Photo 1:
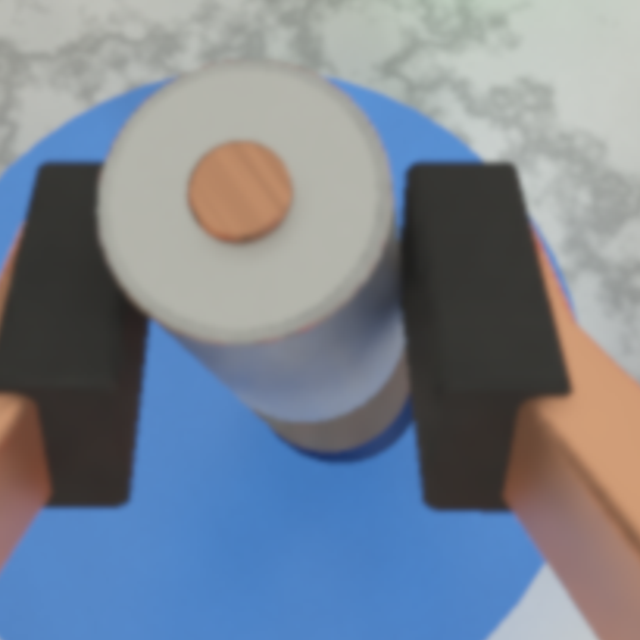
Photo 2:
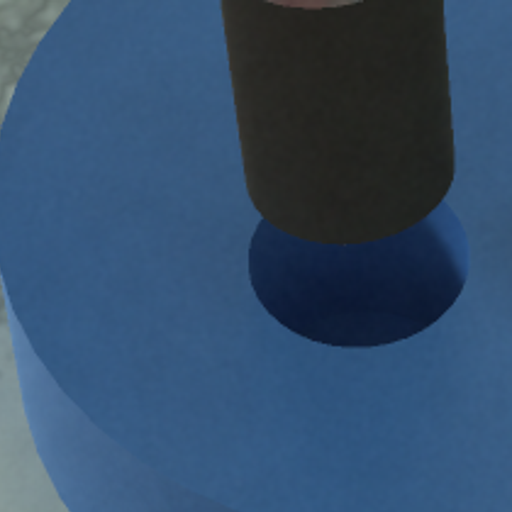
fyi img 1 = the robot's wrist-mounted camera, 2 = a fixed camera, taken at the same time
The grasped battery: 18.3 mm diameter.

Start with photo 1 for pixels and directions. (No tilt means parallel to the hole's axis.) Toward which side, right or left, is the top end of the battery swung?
left
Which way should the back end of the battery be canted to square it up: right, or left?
It should be canted right.
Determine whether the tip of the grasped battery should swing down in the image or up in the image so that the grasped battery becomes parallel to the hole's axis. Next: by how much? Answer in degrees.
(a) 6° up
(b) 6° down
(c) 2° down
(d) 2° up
b
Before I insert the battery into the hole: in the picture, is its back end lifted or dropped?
Dropped
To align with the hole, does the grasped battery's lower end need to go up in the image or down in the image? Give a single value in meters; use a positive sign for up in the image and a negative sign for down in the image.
0.001
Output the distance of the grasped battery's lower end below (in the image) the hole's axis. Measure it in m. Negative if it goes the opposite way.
0.001
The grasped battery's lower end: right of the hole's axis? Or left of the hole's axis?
Left
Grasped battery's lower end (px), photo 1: (328, 366)
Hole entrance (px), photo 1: (338, 378)
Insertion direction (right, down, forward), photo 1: [0.07, 0.41, 0.91]
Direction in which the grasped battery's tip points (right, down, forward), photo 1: [0.15, 0.32, 0.94]
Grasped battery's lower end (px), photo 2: (350, 172)
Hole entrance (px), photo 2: (358, 258)
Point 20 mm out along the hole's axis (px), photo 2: (352, 110)
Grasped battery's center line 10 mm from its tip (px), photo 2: (341, 86)
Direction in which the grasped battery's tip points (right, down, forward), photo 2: [0.11, 0.60, 0.79]
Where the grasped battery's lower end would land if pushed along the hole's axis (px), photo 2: (353, 244)
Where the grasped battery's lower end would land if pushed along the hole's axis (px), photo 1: (328, 388)
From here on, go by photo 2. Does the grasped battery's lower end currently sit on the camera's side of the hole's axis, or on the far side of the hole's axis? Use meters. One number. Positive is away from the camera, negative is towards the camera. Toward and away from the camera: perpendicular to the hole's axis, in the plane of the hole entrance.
0.002
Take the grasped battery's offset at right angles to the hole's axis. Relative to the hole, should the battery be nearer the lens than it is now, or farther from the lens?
Nearer
